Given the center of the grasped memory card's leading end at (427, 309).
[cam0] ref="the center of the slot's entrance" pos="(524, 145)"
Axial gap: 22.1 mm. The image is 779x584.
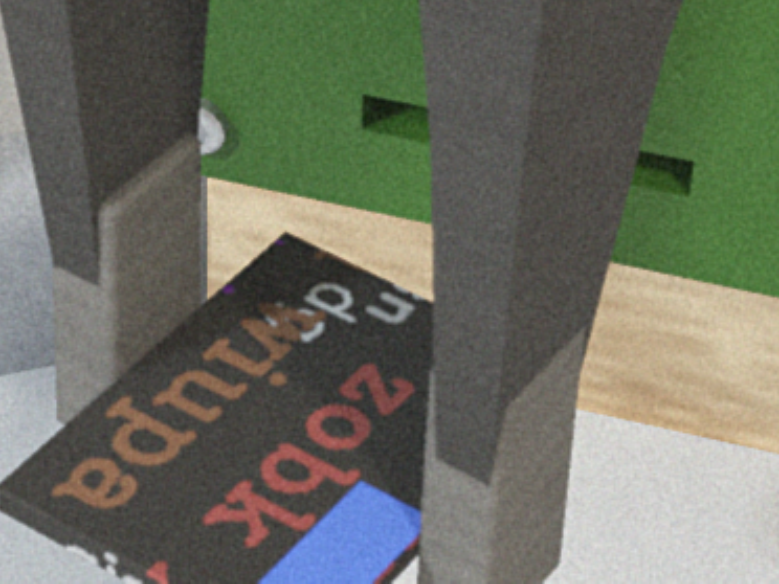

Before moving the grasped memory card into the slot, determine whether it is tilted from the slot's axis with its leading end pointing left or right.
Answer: Right
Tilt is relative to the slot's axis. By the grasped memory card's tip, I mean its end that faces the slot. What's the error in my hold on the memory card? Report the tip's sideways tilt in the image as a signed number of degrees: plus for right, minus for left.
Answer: 18°
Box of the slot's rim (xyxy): [360, 93, 694, 197]
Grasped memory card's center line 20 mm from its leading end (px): (256, 473)
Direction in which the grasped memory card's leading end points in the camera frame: [0.58, -0.48, 0.66]
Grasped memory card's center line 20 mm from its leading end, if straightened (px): (346, 509)
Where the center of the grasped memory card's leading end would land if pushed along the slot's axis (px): (506, 117)
